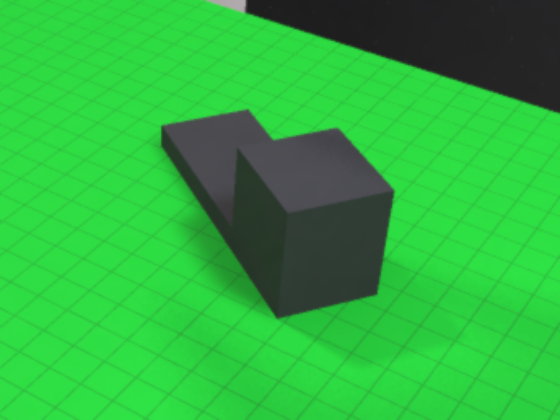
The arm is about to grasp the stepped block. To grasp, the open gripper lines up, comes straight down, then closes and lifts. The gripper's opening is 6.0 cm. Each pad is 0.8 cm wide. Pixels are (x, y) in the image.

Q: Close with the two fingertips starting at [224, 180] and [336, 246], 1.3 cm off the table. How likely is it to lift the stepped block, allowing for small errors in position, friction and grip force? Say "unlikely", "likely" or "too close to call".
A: unlikely
